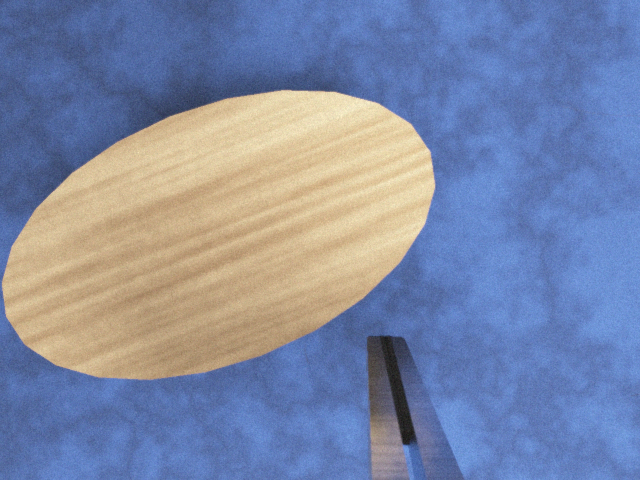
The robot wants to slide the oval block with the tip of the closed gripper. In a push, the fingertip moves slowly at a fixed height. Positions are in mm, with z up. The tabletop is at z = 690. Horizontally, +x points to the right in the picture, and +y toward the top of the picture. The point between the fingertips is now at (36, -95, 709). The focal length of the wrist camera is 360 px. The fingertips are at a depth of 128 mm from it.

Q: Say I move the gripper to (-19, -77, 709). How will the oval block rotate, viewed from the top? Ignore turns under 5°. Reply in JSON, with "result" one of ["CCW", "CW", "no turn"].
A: {"result": "CW"}
